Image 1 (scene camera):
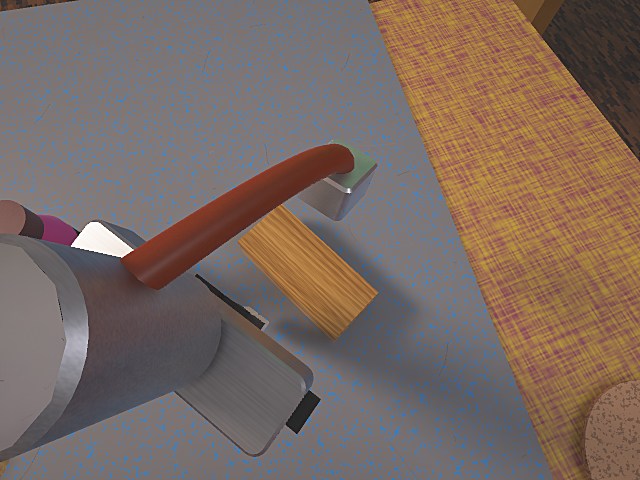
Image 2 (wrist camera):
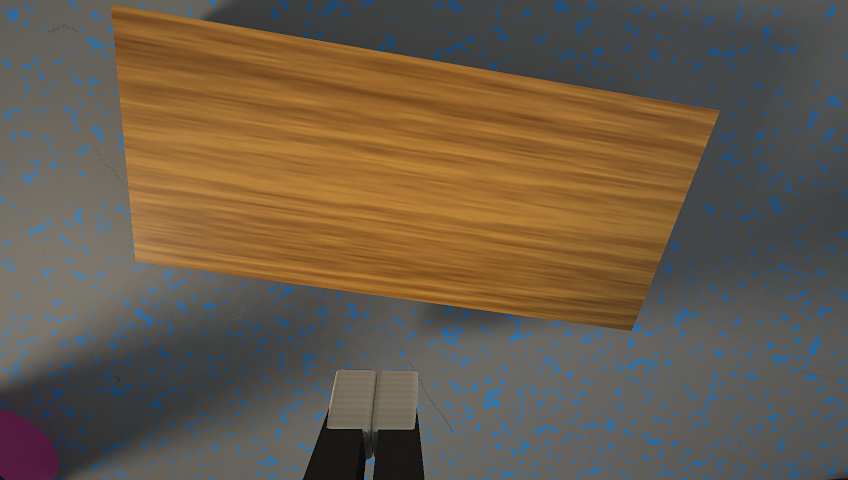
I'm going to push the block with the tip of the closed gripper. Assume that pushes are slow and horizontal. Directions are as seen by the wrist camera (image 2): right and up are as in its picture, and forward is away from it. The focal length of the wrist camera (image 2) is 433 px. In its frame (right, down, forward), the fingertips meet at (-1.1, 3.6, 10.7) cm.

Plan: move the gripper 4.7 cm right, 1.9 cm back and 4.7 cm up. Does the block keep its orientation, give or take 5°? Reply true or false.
false
